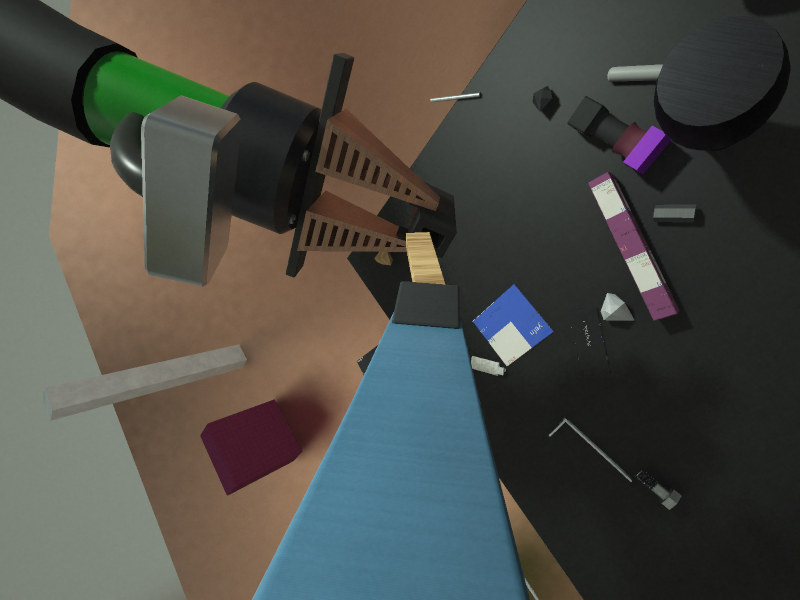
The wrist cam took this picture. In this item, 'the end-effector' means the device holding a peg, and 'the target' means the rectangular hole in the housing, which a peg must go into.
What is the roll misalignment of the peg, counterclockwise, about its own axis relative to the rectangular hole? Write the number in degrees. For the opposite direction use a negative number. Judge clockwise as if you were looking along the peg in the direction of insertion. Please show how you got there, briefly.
Across its tip, its midline runs from [405, 239] to [429, 238]
Matched to the rectangular hole, that would run from [406, 235] to [427, 243]
So it's rolled about 24° counterclockwise
Final answer: 24

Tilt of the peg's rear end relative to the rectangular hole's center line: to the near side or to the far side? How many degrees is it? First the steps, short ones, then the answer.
Tip at [417, 239]
30 mm back along its center line: [425, 271]
If it were straight, that would be at [414, 271]
The difference has a component of 0.8 px to the near side
At about 2.09 px/mm, that's 0.8 / 2.09 = 0.4 mm
Its rear end leans asin(0.4 / 30) = 1° that way, so its tip points to the far side
Final answer: near side, 1°

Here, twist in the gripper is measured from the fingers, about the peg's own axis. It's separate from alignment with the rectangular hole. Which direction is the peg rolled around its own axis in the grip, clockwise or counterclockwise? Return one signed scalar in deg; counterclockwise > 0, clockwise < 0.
1

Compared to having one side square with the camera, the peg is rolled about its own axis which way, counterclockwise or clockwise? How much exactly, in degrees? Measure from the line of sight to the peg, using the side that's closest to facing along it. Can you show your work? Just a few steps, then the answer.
Across its tip, its midline runs from [405, 239] to [429, 238]
Square to the camera, that would run from [406, 242] to [428, 236]
So it's rolled about 13° clockwise
Final answer: clockwise, 13°

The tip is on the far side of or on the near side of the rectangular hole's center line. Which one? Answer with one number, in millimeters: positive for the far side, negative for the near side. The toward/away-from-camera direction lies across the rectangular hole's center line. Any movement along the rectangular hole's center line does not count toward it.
-7.1

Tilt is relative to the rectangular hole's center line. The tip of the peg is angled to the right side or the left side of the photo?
It is angled to the left side.

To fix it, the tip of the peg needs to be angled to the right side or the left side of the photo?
It needs to be angled to the right side.

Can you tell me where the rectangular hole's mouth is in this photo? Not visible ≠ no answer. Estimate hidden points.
[431, 238]

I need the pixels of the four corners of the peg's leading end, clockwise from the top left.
[405, 233], [429, 232], [428, 245], [405, 246]

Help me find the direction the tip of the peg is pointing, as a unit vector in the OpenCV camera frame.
[-0.07, -0.57, 0.82]

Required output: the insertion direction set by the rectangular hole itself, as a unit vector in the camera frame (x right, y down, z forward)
[0.08, -0.58, 0.81]
